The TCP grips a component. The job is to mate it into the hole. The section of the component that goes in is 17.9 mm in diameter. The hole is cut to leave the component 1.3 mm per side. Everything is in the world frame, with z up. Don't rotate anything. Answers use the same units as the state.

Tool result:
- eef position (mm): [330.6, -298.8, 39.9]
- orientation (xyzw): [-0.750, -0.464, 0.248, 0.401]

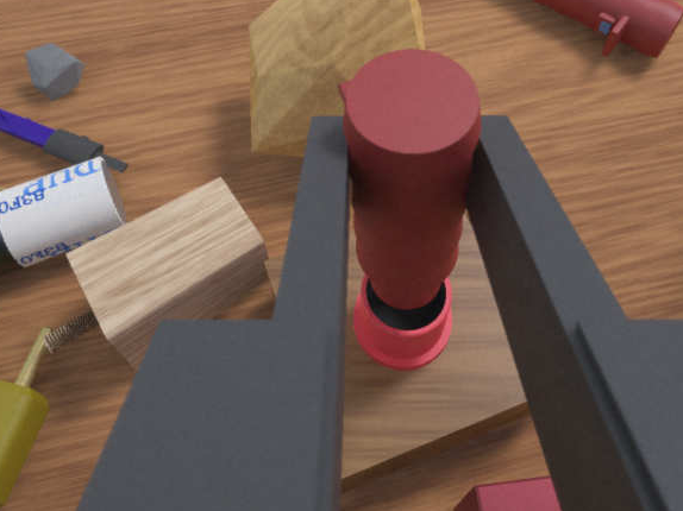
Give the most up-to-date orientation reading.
[-0.750, -0.464, 0.248, 0.401]
